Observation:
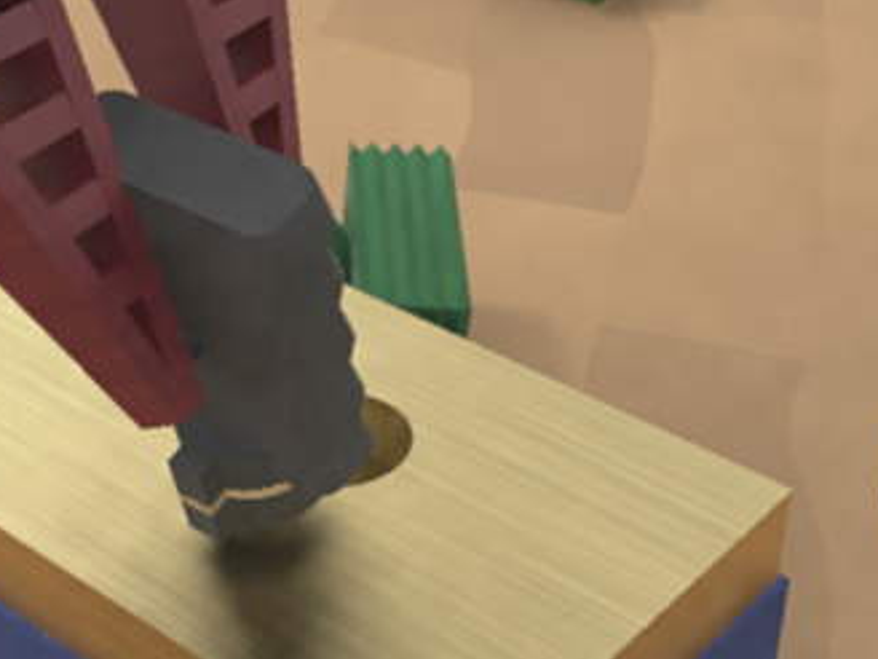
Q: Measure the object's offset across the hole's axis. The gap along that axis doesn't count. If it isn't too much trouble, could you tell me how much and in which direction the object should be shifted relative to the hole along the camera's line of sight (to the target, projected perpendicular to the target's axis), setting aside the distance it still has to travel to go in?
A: 8 mm away from the camera
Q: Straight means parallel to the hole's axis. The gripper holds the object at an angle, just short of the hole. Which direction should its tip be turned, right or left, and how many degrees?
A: Left, 6 degrees
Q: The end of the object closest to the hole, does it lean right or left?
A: It leans right.
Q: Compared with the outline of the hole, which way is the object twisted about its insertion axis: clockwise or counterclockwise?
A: It's twisted counterclockwise.
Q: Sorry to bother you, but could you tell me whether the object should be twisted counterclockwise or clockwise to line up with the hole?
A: Clockwise
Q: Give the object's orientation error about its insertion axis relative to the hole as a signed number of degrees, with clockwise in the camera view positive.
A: -6°
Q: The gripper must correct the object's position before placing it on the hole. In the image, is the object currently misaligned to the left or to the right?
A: To the left
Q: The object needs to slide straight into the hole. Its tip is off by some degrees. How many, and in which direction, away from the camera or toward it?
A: 15 degrees, away from the camera.
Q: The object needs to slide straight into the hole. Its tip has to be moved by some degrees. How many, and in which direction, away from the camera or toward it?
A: 15 degrees, toward the camera.
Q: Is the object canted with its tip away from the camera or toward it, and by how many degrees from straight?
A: Tip away from the camera, 15°
